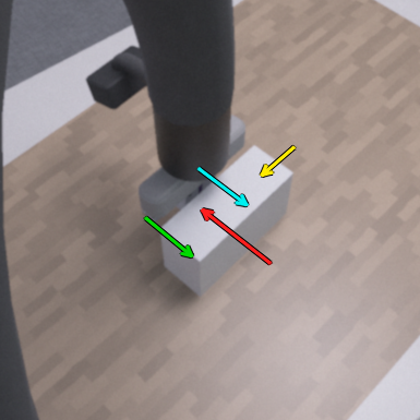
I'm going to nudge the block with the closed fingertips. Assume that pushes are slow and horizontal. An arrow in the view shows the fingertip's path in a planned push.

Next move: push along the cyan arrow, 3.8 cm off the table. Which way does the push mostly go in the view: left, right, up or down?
right

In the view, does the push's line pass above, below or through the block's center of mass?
Above it

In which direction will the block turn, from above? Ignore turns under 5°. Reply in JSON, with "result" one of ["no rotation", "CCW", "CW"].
{"result": "CW"}
